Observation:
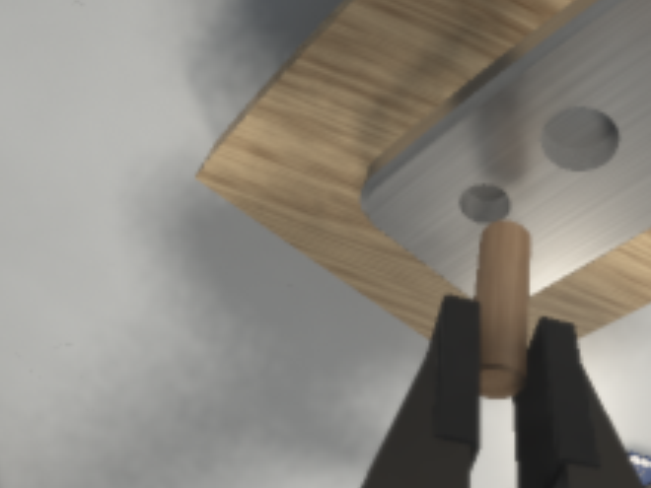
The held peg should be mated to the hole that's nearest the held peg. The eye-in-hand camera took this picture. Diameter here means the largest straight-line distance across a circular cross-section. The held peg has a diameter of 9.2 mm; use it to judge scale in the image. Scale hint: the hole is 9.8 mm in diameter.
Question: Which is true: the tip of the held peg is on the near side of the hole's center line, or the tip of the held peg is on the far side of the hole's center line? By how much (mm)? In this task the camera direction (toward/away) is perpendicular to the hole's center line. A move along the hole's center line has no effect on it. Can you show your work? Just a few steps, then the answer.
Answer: Leading end at (505, 237), hole at (484, 204)
Gap along the axis ≈ 6.6 mm
Pushed straight in, it lands at (507, 213)
Its miss has a component of 6.9 px to the far side
Scale that way ≈ 4.04 px/mm
Offset = 6.9 / 4.04 = 1.7 mm
=> 1.7 mm to the far side

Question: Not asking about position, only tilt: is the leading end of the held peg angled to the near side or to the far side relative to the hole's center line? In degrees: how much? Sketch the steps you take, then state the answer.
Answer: Leading end at (505, 237)
30 mm back along its center line: (496, 369)
If it were straight, that would be at (496, 369)
The difference has a component of 0.0 px to the near side
At about 3.88 px/mm, that's 0.0 / 3.88 = 0.0 mm
Its rear end leans asin(0.0 / 30) = 0° that way
=> 0°

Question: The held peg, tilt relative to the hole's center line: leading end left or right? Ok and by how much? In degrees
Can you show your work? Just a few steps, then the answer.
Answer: Leading end at (505, 237)
30 mm back along its center line: (496, 369)
If it were straight, that would be at (496, 369)
The difference has a component of 0.0 px left
At about 6.52 px/mm, that's 0.0 / 6.52 = 0.0 mm
Its rear end leans asin(0.0 / 30) = 0° that way
=> 0°

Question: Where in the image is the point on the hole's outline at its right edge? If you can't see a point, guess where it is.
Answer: (510, 206)

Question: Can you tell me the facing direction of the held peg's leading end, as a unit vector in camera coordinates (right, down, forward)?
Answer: [0.07, -0.76, 0.65]

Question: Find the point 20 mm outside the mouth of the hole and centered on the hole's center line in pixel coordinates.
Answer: (476, 280)
